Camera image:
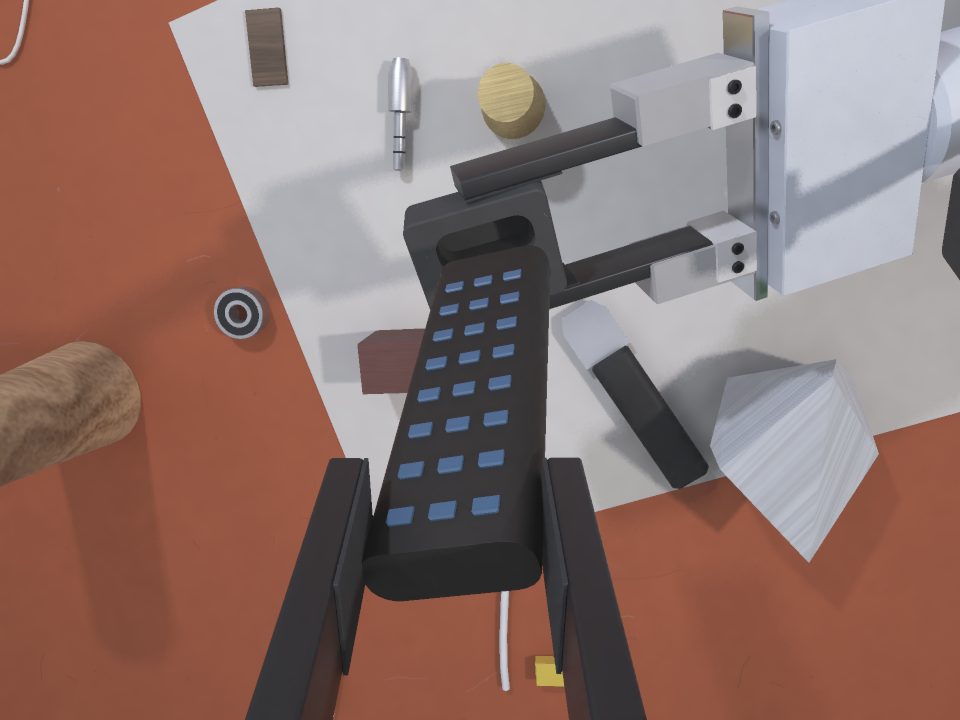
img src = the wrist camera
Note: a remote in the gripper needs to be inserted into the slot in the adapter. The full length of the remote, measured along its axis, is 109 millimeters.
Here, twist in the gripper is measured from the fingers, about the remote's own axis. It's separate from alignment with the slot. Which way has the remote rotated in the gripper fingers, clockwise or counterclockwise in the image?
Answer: Counterclockwise
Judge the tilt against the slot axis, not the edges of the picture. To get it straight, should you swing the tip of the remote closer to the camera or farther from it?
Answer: farther
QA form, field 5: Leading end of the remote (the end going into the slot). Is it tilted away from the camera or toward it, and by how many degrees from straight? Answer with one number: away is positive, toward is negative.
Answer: -2°
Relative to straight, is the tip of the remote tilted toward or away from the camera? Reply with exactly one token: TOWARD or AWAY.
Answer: TOWARD
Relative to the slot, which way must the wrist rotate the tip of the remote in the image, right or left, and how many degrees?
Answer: Left, 9 degrees
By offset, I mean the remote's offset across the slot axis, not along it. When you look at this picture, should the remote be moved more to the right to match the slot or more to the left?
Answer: left
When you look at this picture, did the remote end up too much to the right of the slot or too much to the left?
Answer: right
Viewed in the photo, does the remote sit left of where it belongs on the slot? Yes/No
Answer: No
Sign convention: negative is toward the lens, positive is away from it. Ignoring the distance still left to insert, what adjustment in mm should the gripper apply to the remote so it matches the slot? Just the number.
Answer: 5
